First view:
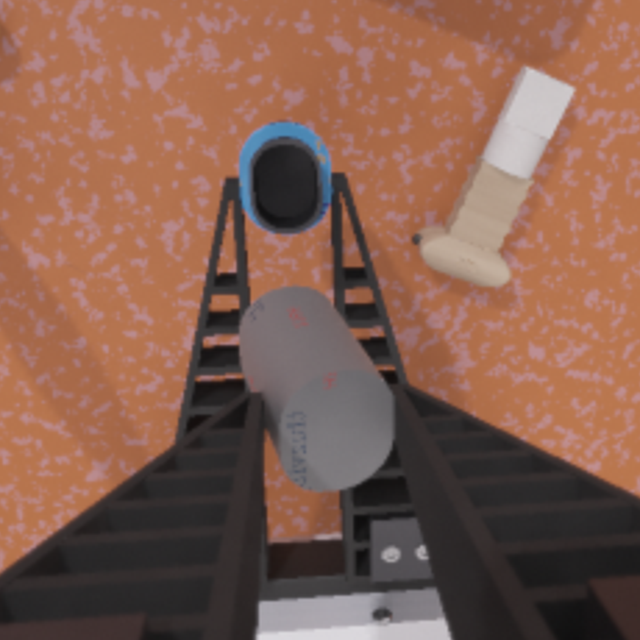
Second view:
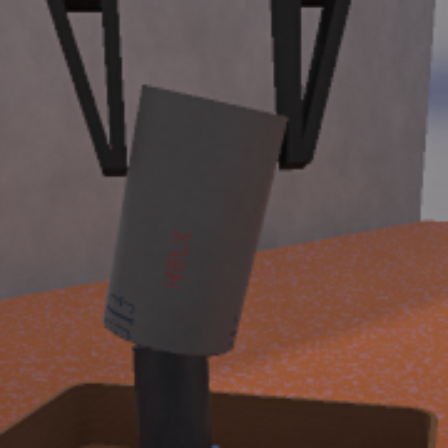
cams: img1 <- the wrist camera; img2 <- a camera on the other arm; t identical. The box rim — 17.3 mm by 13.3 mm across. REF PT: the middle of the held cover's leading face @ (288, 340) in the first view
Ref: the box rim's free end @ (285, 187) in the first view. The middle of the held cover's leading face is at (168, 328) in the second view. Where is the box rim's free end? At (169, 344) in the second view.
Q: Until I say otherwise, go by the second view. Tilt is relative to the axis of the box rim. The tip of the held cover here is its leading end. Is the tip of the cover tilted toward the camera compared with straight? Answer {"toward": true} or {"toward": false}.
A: {"toward": false}

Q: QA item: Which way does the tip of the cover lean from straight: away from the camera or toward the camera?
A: The tip leans 15° away from the camera.

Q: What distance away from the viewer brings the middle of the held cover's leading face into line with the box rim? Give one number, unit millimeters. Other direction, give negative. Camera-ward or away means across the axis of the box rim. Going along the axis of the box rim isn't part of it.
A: 28

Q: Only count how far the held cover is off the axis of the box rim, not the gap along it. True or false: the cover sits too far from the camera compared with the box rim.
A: False

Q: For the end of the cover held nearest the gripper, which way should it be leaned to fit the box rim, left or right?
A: left
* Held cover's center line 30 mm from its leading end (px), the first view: (336, 429)
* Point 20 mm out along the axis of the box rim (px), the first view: (286, 196)
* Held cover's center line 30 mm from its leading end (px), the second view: (212, 108)
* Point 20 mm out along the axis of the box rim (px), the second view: (163, 231)
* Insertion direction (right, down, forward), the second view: [0.05, 0.99, 0.13]
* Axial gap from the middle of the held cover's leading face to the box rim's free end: 4 mm
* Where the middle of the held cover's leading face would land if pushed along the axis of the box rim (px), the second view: (169, 355)
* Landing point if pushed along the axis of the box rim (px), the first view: (288, 335)

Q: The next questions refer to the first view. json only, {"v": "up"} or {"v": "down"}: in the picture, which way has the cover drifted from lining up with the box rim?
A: {"v": "down"}

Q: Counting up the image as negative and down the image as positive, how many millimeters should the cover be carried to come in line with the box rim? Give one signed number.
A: -28 mm
